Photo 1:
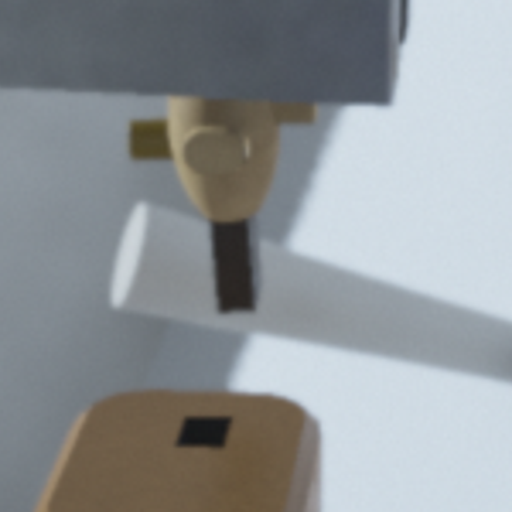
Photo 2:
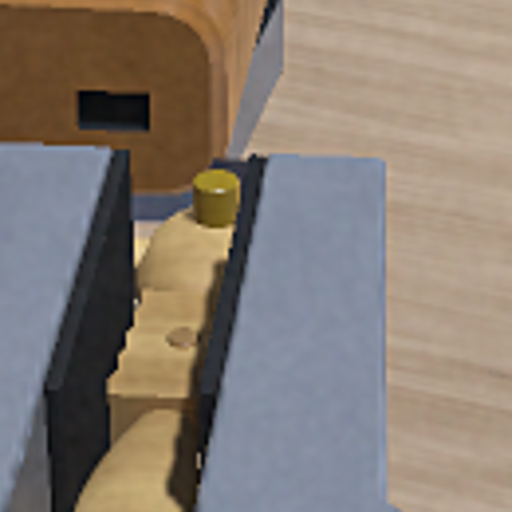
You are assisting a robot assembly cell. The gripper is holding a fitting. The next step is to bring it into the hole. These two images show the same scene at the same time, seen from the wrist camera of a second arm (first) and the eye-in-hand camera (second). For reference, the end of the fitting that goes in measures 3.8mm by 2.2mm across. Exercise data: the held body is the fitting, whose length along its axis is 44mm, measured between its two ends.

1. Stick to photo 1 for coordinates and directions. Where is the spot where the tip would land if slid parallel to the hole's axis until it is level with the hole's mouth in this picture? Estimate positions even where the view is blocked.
(242, 373)

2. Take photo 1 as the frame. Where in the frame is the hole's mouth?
(204, 431)

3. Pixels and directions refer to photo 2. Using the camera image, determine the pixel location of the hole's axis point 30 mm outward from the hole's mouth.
(7, 421)

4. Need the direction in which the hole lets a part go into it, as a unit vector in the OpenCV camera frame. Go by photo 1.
[-0.04, 0.92, 0.38]

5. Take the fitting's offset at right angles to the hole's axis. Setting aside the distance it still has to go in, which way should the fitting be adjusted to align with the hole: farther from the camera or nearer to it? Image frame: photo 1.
Nearer

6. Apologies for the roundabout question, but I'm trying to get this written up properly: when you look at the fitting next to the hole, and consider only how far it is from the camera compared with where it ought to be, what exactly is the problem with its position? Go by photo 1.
It's too far from the camera

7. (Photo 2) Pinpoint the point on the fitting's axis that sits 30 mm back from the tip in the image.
(147, 477)

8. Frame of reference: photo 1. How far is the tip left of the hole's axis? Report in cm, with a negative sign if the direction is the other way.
-0.23

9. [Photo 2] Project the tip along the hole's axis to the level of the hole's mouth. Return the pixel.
(256, 134)

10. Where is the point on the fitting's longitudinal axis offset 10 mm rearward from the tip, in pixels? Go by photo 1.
(226, 141)

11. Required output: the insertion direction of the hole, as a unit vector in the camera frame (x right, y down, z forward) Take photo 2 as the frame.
[-0.04, -0.46, 0.88]

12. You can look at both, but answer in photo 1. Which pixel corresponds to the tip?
(240, 301)

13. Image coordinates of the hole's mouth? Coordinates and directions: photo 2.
(113, 111)

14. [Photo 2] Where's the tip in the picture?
(246, 175)

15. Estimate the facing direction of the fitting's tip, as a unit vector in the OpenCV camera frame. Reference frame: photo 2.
[-0.01, -0.41, 0.91]

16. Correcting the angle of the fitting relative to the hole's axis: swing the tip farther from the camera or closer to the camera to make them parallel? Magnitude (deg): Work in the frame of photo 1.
closer, 1°

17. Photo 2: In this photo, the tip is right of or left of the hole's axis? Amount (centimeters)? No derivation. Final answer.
right, 0.85 cm

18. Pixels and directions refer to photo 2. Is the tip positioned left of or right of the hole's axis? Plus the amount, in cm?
right, 0.85 cm
